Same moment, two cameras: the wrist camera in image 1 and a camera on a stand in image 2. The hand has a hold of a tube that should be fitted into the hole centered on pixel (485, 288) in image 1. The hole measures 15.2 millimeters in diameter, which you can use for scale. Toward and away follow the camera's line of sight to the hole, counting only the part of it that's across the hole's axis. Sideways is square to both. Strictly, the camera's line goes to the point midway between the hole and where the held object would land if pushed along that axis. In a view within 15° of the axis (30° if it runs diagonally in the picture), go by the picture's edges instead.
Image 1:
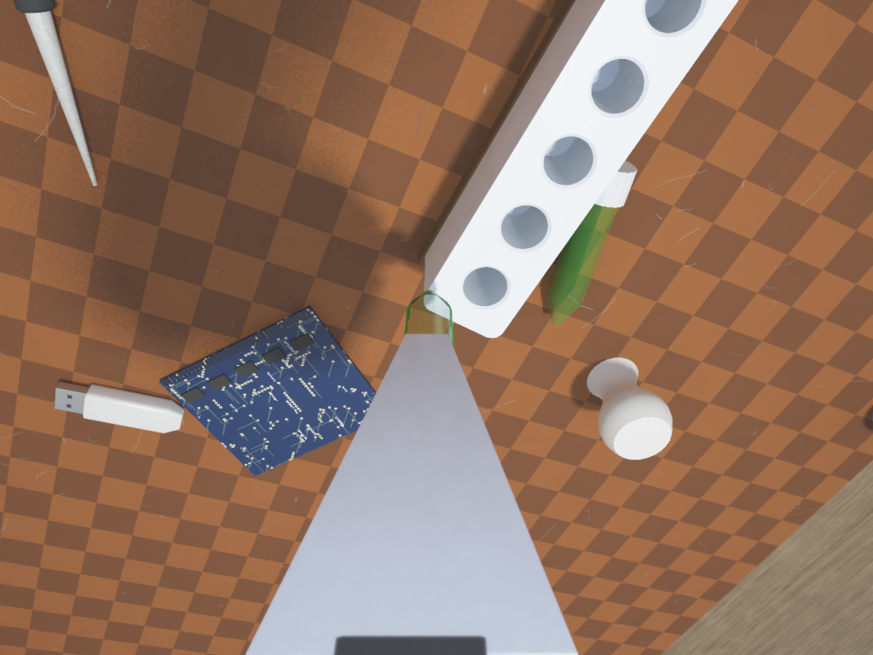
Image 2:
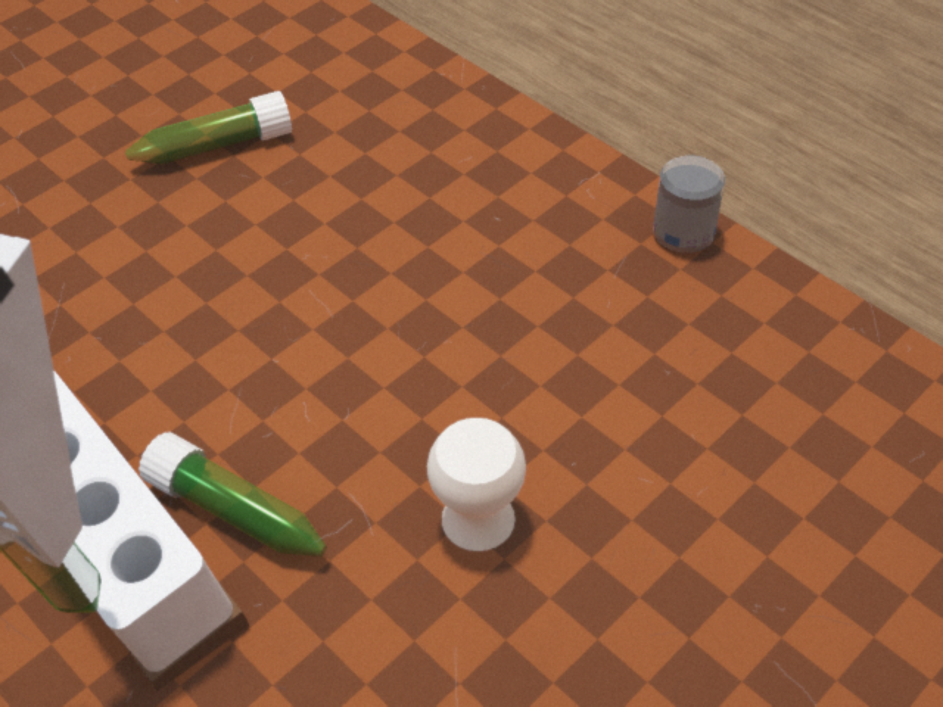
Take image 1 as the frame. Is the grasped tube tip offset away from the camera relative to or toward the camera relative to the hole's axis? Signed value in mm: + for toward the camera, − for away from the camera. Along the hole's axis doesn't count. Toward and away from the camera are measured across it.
+2
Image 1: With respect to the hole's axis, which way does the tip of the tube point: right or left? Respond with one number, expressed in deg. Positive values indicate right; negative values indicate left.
0
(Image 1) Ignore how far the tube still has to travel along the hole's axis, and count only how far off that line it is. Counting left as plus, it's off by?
19 mm
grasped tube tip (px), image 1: (429, 294)
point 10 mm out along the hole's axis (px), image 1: (487, 303)
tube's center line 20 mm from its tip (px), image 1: (429, 326)
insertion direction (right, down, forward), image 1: [0.00, -0.53, 0.85]
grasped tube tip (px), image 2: (92, 606)
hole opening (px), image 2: (135, 557)
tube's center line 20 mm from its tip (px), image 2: (64, 575)
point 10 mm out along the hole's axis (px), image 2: (123, 541)
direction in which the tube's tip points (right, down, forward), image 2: [0.10, 0.58, 0.81]
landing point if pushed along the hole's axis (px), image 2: (99, 614)
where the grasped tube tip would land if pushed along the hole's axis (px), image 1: (429, 286)
